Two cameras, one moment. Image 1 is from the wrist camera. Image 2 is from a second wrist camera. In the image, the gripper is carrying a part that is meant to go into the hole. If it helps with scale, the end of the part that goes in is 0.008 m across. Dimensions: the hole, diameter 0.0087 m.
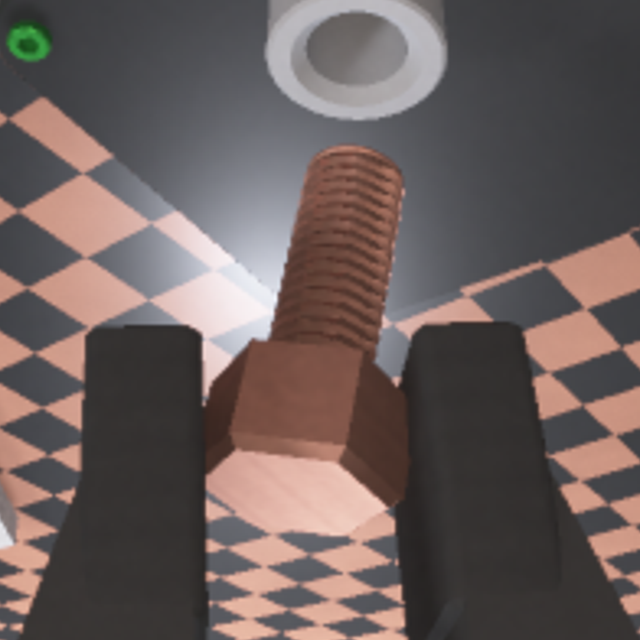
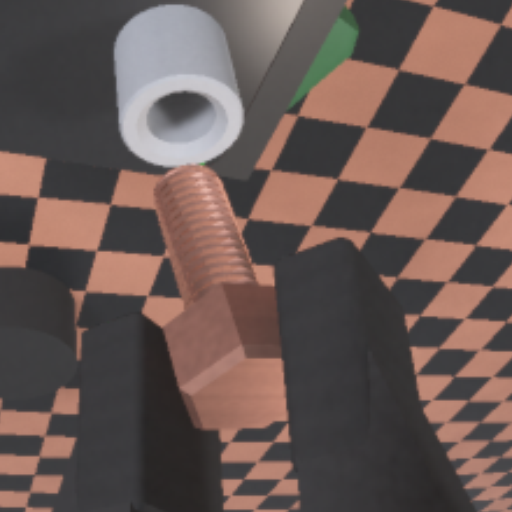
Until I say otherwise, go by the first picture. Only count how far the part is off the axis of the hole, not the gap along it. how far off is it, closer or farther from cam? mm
farther, 1.4 mm
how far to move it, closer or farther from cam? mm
closer, 1.4 mm
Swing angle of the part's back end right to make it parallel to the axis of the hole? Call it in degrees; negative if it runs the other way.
8
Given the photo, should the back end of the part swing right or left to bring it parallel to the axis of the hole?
Right
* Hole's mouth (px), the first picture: (357, 60)
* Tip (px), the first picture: (355, 176)
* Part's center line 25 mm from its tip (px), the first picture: (300, 454)
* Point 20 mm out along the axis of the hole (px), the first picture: (357, 245)
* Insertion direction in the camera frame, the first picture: [0.07, -0.83, 0.56]
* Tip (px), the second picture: (186, 189)
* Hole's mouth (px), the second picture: (182, 125)
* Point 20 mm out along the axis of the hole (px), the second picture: (201, 250)
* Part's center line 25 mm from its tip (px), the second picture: (246, 368)
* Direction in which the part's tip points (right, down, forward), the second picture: [-0.22, -0.73, 0.65]
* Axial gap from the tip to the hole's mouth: 12.0 mm
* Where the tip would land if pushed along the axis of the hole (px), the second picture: (175, 118)
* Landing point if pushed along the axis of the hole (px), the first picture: (355, 72)
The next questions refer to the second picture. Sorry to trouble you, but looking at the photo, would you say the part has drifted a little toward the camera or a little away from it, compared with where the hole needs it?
toward
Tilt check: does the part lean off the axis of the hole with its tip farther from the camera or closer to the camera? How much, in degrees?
Farther, 4°
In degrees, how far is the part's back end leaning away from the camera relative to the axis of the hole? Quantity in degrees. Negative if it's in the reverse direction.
-4
